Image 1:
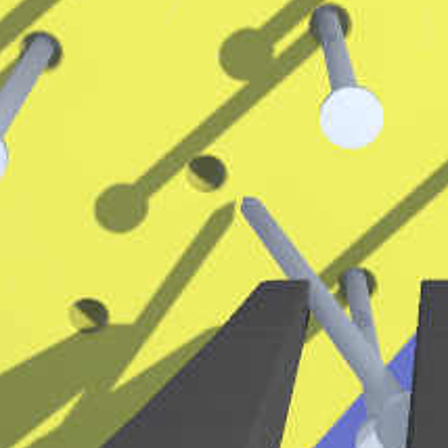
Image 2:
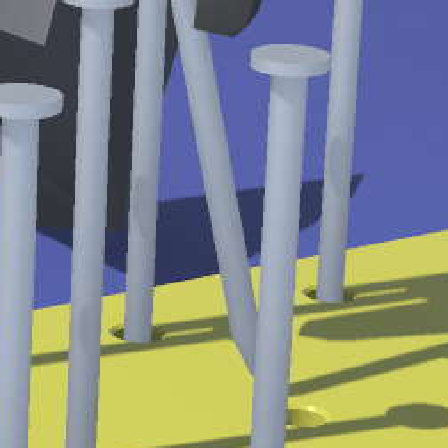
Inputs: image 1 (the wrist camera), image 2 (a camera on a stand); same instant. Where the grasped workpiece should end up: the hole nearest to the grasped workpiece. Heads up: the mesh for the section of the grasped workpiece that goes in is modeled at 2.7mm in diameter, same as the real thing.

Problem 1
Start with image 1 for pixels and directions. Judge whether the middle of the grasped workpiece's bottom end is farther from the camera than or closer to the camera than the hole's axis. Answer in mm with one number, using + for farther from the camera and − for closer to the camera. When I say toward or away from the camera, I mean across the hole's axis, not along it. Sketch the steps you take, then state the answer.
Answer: Image 1: tip at [244, 198], hole at [205, 175]
Image 2: tip at [253, 375], hole at [299, 415]
Let g be the gap along the axis, d the offset away from image 1's camera, and s the offset to the right in image 1
s ≈ 4.9 mm
In image 1 it looks 2.3 mm out along the axis: 0.3 g + 0.95 d - 0.04 s = 2.3
In image 2 it looks 3.2 mm out along the axis: 0.93 g + 0.36 d + 0.09 s = 3.2
Solving: g = 2.2 mm, d = 1.9 mm
Answer: 1.9
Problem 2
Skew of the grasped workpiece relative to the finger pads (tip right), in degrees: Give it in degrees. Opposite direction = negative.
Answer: -21
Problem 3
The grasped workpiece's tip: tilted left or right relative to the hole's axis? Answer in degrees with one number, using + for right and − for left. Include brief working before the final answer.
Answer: Tip at [244, 198]
50 mm back along its center line: [362, 359]
If it were straight, that would be at [241, 374]
The difference has a component of 120.8 px right
At about 11.08 px/mm, that's 120.8 / 11.08 = 10.9 mm
Its back end leans asin(10.9 / 50) = 13° that way, so its tip points left
Answer: -13
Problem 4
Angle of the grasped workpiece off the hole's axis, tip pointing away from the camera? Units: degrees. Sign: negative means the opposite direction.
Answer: 2
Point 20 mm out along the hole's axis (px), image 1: [199, 230]
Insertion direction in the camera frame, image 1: [-0.14, -0.36, 0.92]
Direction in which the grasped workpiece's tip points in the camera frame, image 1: [-0.36, -0.33, 0.87]
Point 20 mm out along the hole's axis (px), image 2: [312, 204]
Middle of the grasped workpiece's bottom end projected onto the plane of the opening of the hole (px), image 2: [252, 398]
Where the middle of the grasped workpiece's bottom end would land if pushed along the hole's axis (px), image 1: [244, 192]
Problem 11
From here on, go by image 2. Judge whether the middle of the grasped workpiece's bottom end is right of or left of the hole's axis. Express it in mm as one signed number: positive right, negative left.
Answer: -4.3
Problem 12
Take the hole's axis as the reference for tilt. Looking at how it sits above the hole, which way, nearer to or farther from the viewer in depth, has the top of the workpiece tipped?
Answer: Away from the viewer
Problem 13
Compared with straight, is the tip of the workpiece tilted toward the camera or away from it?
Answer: The tip is tilted 2° toward the camera.
